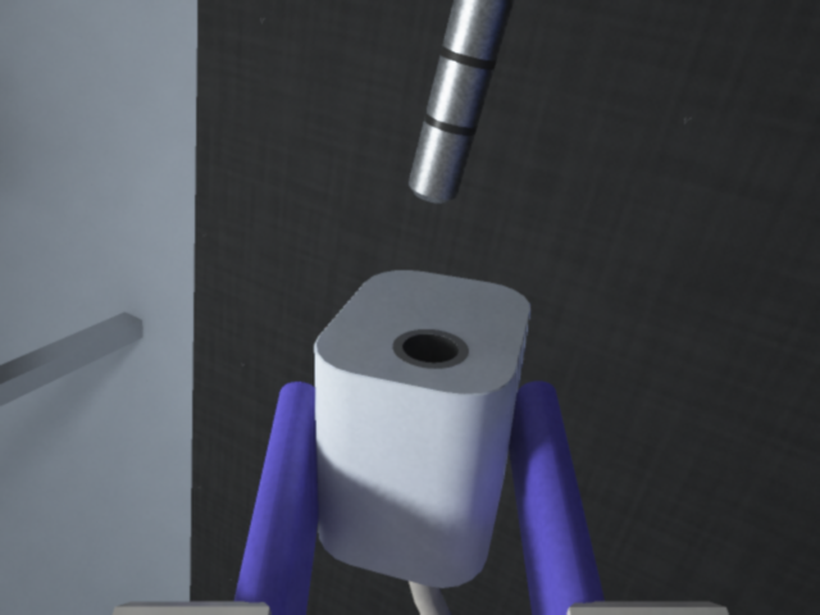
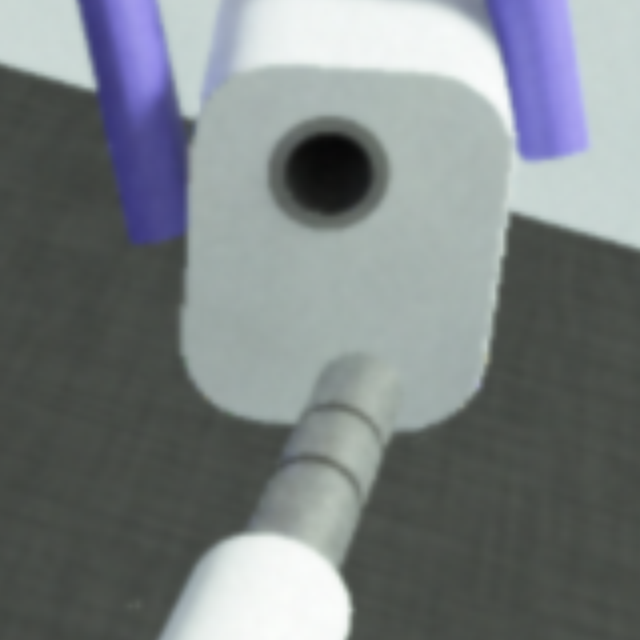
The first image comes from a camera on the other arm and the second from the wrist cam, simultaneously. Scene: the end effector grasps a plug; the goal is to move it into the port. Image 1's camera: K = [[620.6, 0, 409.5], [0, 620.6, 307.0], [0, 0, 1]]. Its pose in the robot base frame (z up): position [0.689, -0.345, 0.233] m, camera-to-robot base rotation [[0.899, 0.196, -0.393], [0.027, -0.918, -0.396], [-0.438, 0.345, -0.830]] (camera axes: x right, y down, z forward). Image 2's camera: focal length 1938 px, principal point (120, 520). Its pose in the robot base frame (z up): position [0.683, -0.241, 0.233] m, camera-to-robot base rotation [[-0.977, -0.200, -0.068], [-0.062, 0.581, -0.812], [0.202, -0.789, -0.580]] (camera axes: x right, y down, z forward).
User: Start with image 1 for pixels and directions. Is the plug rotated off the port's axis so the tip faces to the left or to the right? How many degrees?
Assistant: left, 11 deg
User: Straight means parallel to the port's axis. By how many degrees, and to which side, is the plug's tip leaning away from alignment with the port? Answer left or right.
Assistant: 11 degrees, left
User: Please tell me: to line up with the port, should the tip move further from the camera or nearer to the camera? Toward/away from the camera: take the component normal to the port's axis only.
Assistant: nearer
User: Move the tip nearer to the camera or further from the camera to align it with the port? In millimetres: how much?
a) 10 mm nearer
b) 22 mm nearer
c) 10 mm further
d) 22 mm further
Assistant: a
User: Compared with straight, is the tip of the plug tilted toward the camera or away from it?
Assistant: The tip is tilted 3° away from the camera.
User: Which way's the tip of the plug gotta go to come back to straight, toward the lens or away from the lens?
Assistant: Toward
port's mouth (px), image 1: (430, 348)
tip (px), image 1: (431, 195)
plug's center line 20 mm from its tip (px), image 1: (476, 28)
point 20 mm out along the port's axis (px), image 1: (443, 190)
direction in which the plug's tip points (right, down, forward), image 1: [-0.23, 0.84, 0.50]
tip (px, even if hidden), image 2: (362, 386)
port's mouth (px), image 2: (328, 174)
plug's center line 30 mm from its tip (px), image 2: (268, 605)
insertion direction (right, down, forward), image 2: [0.10, -0.53, 0.84]
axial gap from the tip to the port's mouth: 16 mm
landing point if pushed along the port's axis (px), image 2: (362, 290)
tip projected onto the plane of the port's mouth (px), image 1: (423, 309)
